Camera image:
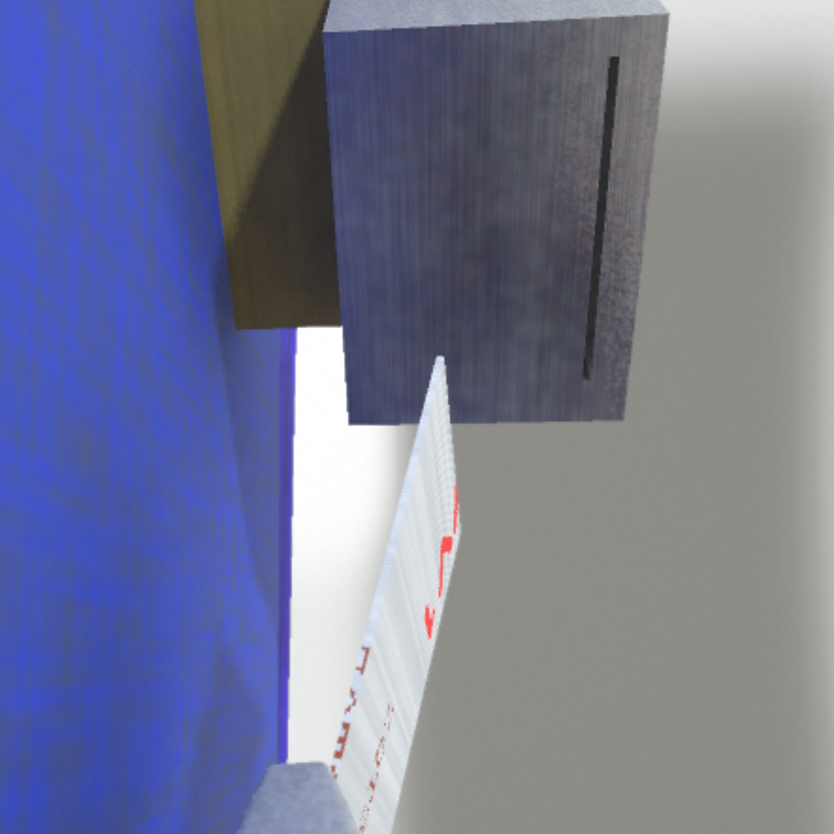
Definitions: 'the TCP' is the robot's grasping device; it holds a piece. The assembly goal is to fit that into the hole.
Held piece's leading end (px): (450, 456)
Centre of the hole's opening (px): (599, 233)
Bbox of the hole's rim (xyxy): [582, 62, 619, 376]
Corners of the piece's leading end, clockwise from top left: (437, 361), (444, 362), (460, 527), (455, 526)
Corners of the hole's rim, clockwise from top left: (608, 63), (619, 62), (591, 375), (582, 376)
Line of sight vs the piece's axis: 64°
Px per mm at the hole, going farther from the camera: 5.8
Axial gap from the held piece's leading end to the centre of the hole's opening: 38.2 mm
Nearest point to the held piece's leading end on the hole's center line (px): (639, 352)
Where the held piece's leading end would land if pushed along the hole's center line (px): (444, 328)
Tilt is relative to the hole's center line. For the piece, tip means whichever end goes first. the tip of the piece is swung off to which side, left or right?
right
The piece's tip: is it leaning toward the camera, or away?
toward
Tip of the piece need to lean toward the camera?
No
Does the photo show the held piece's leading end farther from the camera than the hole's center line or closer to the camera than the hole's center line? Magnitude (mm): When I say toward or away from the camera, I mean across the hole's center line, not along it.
Farther, 11.2 mm
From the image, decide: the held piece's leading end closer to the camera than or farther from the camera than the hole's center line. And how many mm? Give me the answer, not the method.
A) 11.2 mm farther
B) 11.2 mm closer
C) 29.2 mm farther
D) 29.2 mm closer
A
